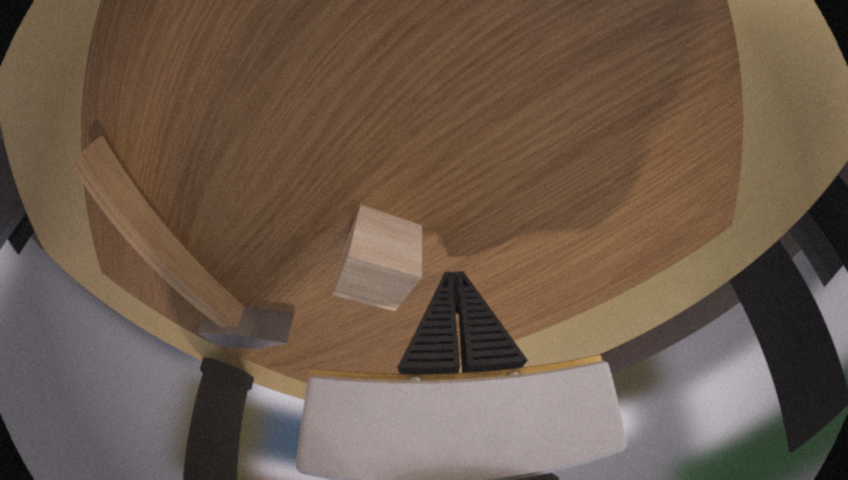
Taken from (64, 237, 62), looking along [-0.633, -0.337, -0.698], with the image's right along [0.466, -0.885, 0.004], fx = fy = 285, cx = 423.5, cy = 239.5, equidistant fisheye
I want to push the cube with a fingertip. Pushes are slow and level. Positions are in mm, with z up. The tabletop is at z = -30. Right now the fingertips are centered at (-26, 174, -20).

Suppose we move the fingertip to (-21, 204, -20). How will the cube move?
It slides, and turns counterclockwise by about 30° (seen from above).

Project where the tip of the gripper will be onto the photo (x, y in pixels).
(400, 249)

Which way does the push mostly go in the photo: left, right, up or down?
left

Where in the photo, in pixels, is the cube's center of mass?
(377, 259)

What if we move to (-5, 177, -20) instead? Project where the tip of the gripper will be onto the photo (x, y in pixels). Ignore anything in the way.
(472, 248)

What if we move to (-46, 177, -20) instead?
(427, 294)
